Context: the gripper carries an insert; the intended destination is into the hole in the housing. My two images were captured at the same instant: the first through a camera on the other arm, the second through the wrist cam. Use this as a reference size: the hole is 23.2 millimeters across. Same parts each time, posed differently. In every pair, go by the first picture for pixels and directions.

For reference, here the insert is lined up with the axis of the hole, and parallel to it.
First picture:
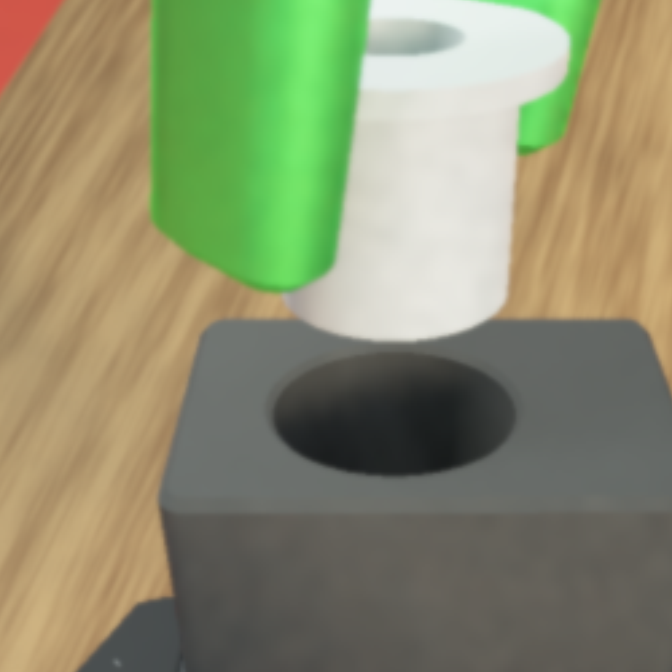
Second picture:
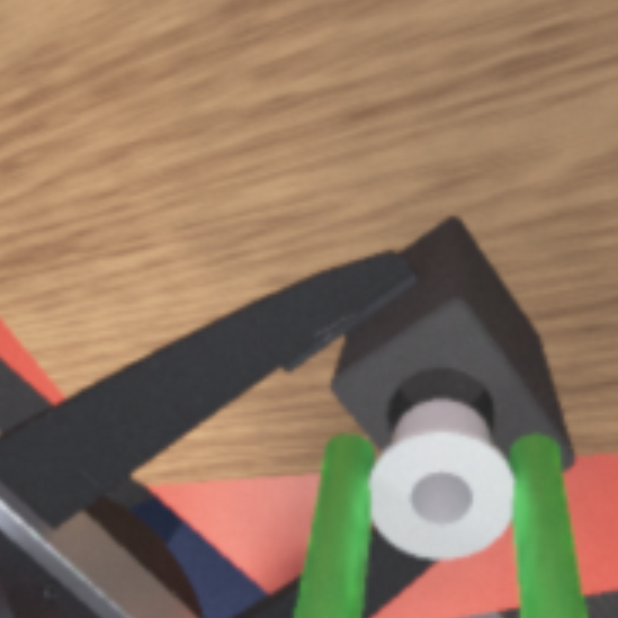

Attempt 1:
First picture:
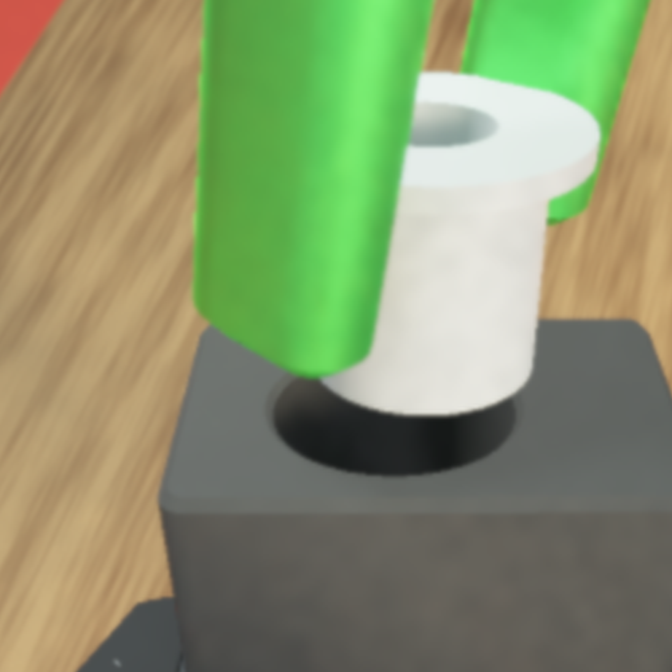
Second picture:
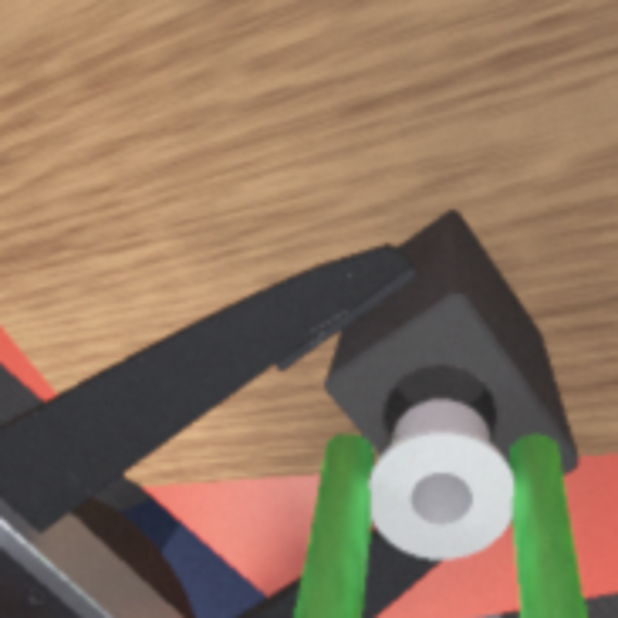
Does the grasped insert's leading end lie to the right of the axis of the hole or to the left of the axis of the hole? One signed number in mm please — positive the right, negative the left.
2.5

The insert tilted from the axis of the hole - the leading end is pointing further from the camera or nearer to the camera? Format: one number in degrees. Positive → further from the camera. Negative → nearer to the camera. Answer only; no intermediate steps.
0

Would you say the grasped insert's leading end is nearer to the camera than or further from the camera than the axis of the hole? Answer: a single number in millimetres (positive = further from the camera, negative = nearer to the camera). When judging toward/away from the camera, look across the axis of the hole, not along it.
-1.6
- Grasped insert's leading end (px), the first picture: (422, 357)
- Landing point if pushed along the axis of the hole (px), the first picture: (421, 412)
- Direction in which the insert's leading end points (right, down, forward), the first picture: [-0.01, 0.77, 0.64]

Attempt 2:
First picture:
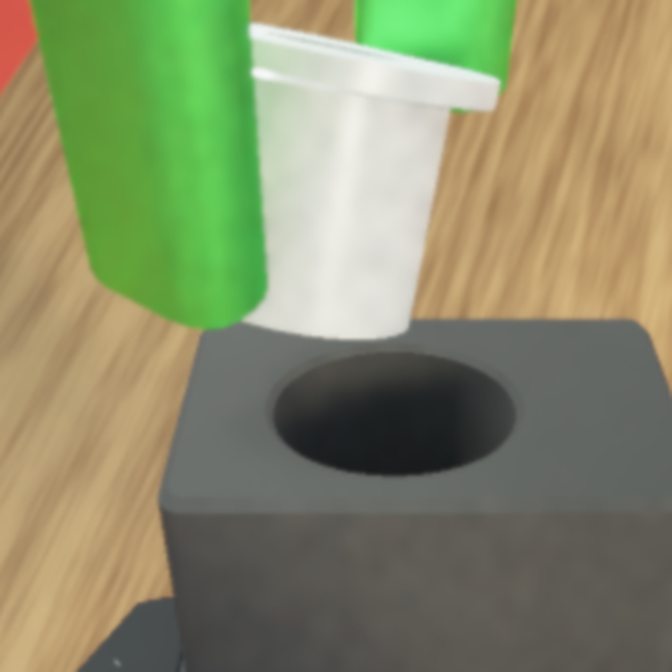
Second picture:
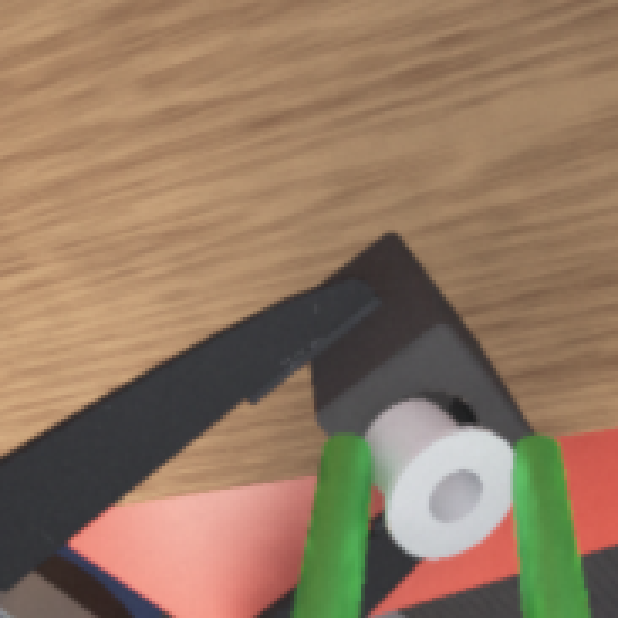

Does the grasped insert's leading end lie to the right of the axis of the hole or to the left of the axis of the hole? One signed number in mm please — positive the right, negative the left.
-8.6

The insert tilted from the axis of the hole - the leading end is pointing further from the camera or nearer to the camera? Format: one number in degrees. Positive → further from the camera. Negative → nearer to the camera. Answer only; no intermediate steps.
-12

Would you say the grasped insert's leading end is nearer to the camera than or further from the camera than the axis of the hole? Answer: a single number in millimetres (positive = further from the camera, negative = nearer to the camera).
-1.6
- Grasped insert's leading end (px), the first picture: (296, 302)
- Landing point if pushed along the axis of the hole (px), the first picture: (303, 415)
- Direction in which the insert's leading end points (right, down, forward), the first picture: [-0.19, 0.88, 0.45]

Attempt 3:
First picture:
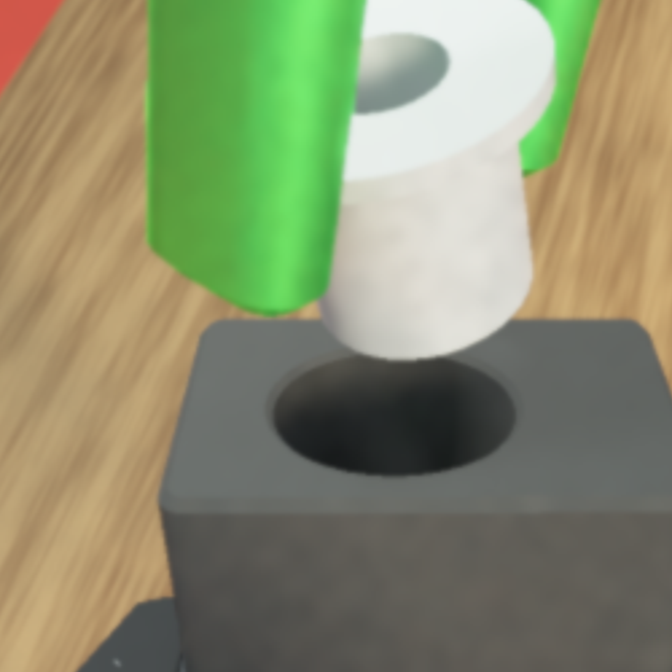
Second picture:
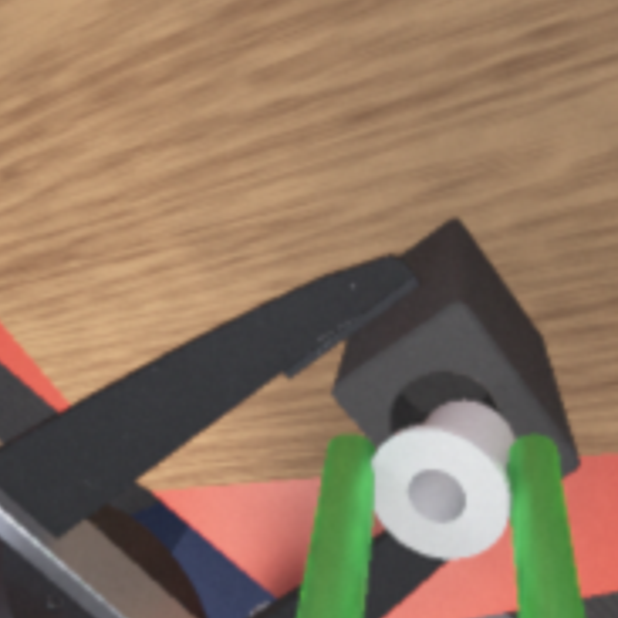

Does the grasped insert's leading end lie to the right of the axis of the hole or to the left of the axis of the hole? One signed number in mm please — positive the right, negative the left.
2.6

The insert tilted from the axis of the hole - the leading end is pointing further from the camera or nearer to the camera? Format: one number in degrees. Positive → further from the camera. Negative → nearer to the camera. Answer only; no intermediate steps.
14

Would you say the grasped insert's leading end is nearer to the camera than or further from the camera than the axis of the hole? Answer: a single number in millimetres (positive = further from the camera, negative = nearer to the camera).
3.9
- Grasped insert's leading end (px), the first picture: (423, 282)
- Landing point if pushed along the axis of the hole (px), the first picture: (421, 383)
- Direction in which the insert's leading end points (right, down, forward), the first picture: [0.18, 0.57, 0.80]

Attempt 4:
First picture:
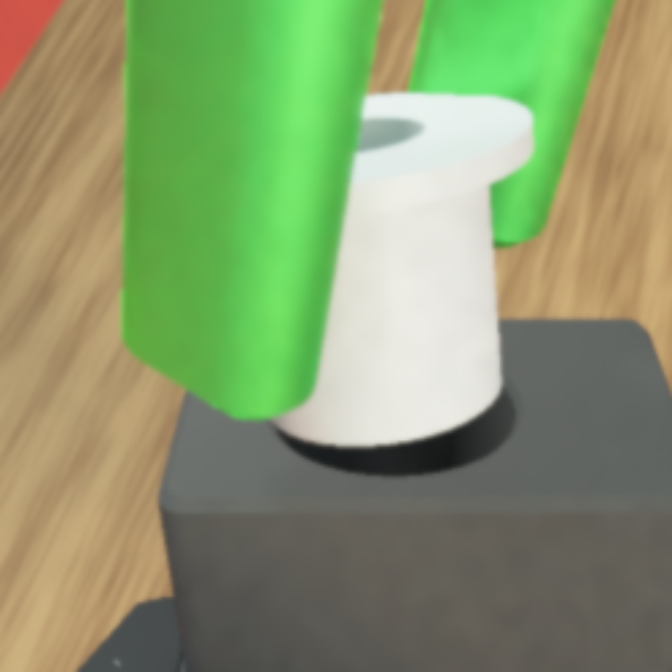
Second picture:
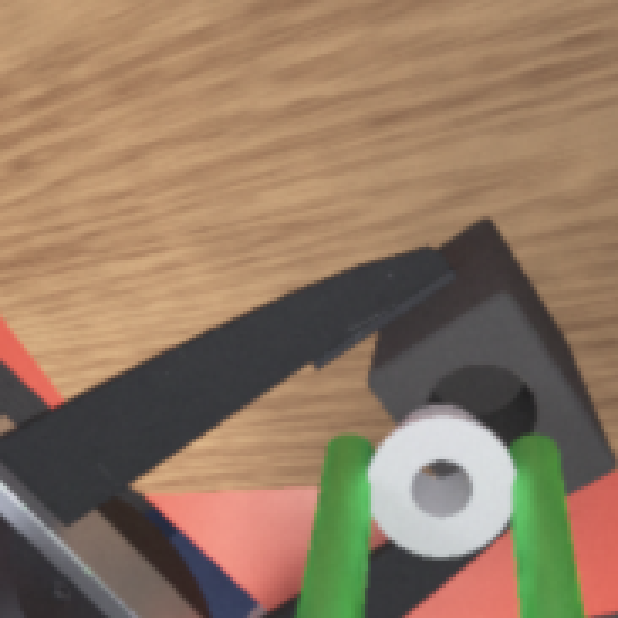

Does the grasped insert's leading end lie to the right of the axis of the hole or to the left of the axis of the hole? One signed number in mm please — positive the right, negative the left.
-1.0

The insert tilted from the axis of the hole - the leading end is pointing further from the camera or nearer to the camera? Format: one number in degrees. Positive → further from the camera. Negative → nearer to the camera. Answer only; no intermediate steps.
-6

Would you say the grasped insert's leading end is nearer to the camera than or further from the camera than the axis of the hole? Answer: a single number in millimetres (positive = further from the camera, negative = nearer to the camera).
-9.7
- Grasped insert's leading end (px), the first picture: (383, 389)
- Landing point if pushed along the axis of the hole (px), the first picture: (383, 460)
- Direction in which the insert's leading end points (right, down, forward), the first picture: [0.11, 0.82, 0.56]

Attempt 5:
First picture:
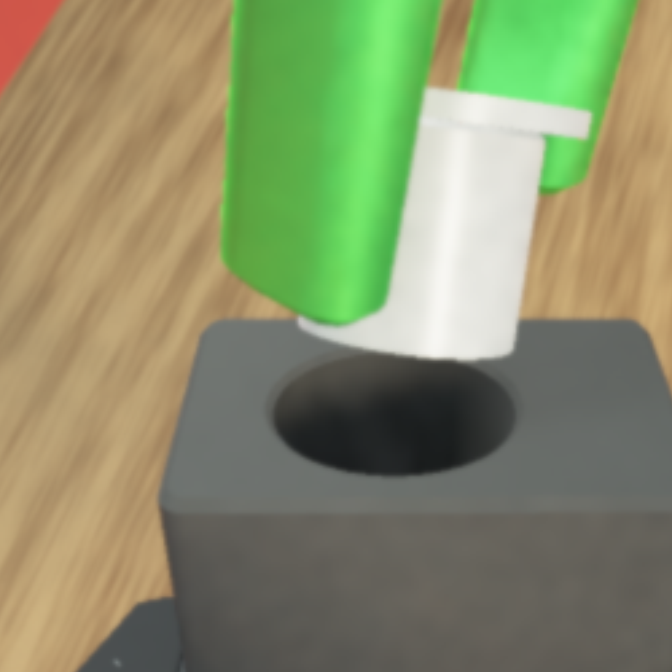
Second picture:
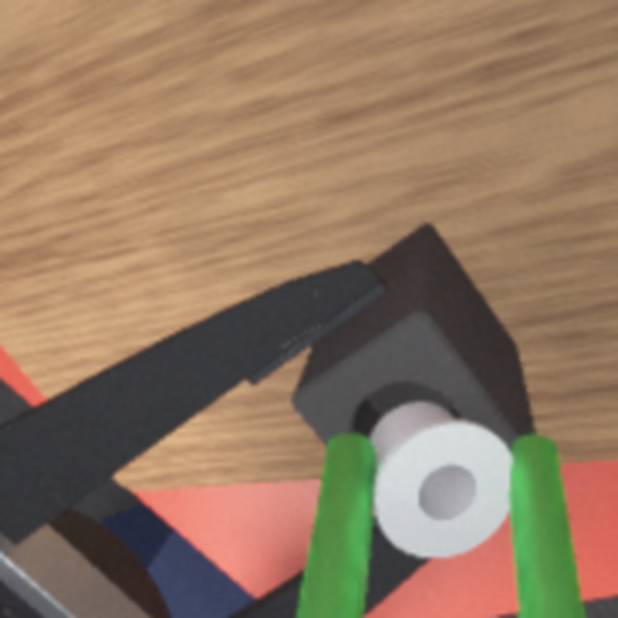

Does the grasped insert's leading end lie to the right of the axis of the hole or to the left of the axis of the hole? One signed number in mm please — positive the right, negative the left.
1.1

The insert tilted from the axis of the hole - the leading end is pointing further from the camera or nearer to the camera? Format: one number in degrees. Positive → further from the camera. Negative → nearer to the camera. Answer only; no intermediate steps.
-18

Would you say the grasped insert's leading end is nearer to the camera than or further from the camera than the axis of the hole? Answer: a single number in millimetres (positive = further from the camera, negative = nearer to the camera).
1.7
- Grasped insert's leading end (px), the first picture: (406, 334)
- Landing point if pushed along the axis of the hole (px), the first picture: (405, 395)
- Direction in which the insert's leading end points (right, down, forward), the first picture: [-0.12, 0.92, 0.38]
